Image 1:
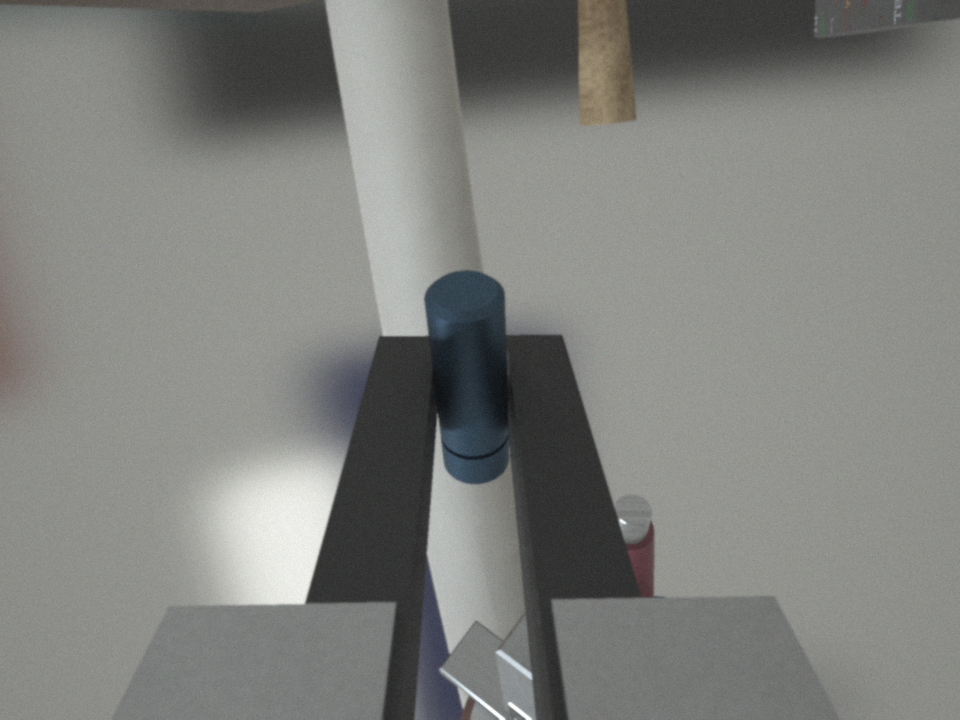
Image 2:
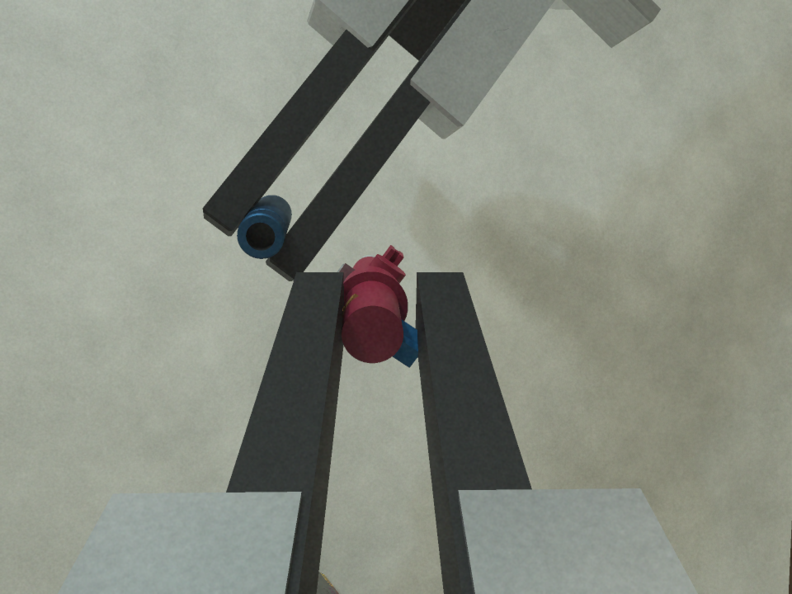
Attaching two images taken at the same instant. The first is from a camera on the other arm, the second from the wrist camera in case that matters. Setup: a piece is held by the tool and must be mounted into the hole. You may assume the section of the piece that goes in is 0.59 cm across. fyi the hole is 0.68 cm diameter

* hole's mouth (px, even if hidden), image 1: (476, 459)
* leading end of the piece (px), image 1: (633, 509)
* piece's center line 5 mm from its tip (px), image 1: (629, 526)
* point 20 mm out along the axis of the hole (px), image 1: (481, 527)
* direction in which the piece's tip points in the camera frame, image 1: [-0.02, -0.68, -0.73]
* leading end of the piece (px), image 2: (369, 266)
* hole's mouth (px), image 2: (260, 236)
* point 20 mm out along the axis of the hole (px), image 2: (250, 254)
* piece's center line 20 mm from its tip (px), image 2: (370, 292)
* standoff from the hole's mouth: 1.4 mm
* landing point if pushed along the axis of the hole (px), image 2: (368, 265)
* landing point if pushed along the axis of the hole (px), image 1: (634, 504)

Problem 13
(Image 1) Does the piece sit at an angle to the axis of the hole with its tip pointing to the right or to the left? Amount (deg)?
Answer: 1 degree right

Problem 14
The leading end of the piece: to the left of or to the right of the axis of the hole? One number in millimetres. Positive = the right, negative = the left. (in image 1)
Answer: 25.7

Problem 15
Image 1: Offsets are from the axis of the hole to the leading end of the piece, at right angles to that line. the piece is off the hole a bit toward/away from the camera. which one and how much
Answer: toward, 7.4 mm

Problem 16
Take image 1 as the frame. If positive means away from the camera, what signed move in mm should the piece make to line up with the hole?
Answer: +7.4 mm

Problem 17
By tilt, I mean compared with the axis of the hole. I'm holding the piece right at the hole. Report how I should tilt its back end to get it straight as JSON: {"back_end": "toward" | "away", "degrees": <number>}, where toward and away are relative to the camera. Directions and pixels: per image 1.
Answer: {"back_end": "toward", "degrees": 3}
